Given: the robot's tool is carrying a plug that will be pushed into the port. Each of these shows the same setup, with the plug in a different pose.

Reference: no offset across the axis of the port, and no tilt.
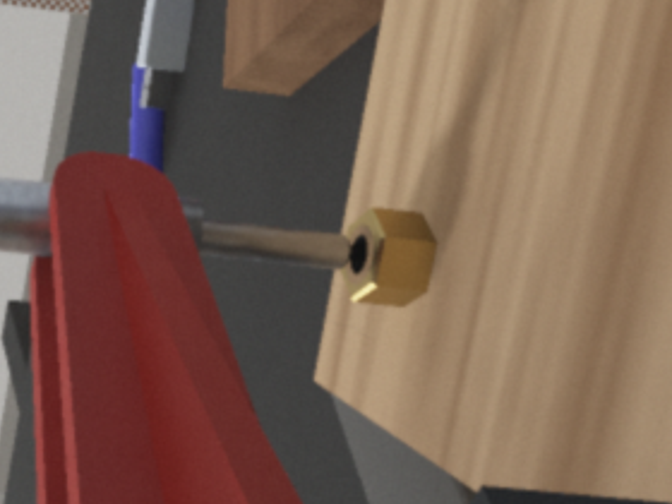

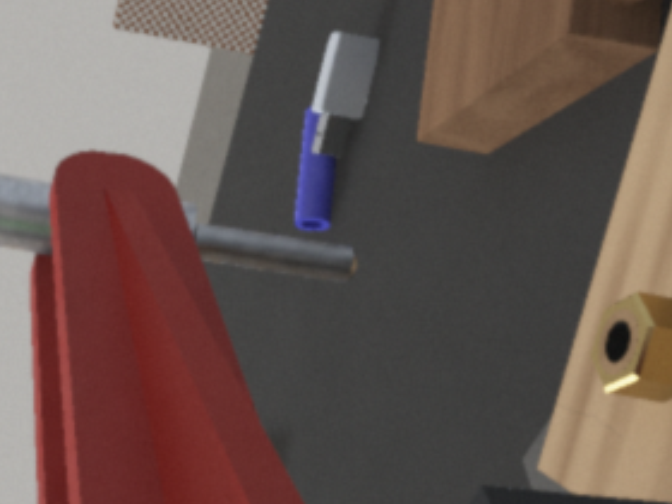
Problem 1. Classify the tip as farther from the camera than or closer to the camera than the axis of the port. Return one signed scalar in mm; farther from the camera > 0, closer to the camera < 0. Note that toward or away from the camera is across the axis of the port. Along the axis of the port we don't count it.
6.6
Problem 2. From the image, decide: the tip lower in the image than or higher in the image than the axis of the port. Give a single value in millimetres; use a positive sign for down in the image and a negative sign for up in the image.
-2.8
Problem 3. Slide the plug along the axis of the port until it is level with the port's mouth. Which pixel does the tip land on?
(590,309)

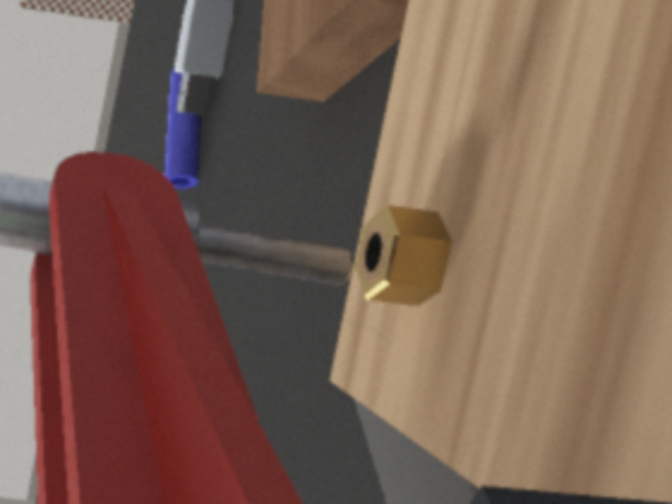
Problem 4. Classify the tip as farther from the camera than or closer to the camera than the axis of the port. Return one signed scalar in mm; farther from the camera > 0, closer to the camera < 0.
-2.7
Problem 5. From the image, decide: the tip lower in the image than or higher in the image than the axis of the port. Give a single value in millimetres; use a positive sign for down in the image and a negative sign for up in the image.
2.2
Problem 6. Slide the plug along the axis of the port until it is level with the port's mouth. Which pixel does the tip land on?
(380,272)

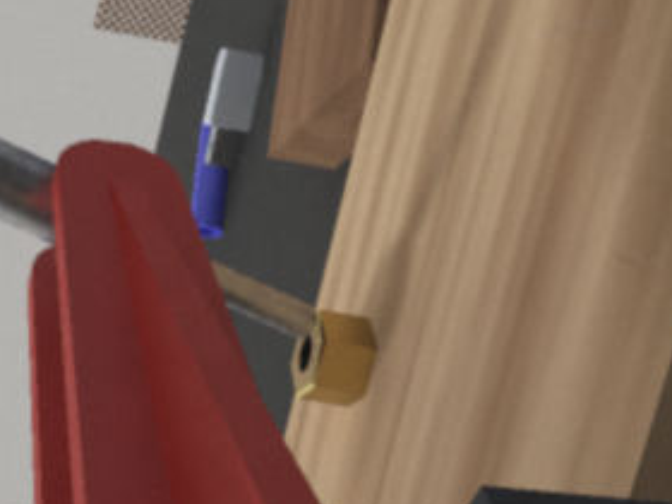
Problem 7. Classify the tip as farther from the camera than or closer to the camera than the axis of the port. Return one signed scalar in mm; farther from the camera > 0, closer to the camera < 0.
-1.7
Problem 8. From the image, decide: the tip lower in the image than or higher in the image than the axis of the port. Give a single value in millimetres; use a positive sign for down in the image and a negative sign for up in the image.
-3.4
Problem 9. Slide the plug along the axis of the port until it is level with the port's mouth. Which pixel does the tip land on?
(315,325)

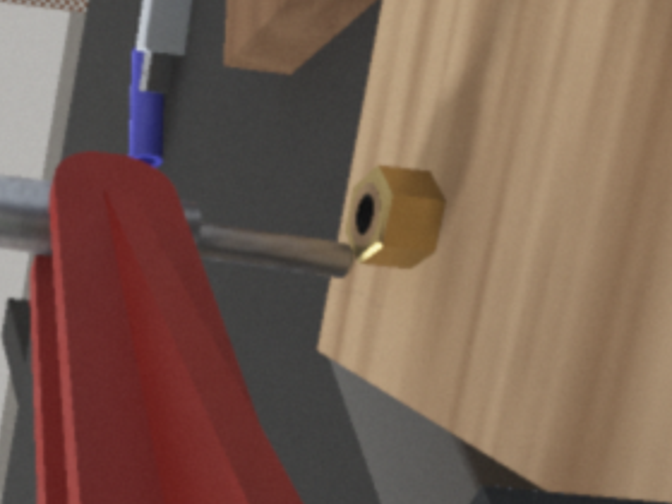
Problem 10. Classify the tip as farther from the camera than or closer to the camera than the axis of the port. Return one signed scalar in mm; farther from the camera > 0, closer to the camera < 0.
1.6
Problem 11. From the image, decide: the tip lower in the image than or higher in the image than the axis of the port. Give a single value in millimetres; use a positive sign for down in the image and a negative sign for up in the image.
5.4
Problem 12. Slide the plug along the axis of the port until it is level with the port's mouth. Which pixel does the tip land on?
(351,262)
